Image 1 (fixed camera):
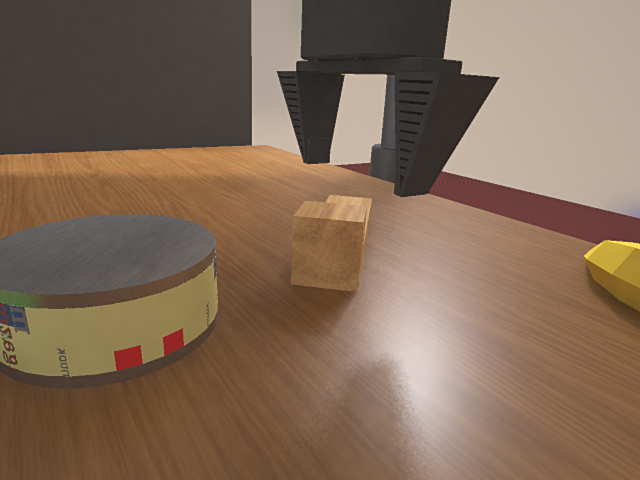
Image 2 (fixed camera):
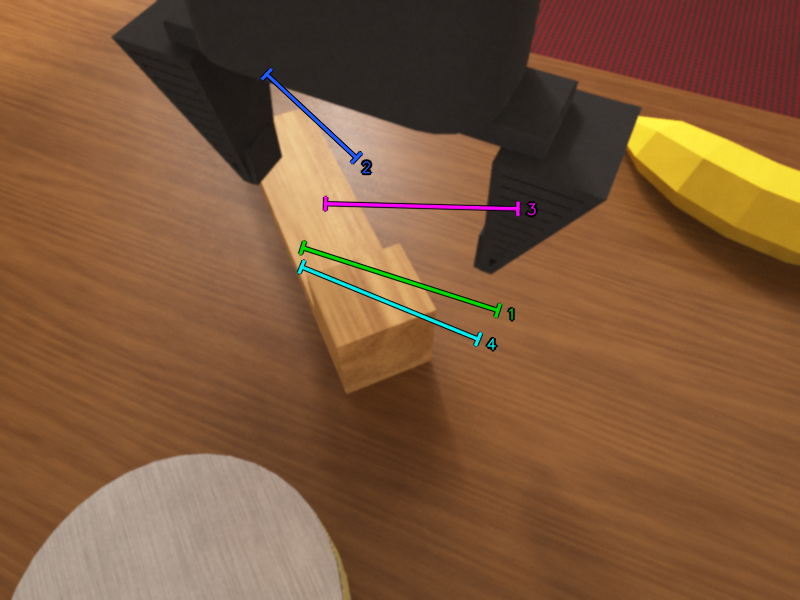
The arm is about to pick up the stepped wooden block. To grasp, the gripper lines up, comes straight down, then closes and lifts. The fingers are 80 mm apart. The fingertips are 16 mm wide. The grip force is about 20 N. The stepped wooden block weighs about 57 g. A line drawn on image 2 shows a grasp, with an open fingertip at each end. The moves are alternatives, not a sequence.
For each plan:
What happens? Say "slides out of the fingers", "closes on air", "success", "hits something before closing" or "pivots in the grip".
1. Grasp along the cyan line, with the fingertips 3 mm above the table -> hits something before closing
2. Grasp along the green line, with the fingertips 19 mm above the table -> slides out of the fingers
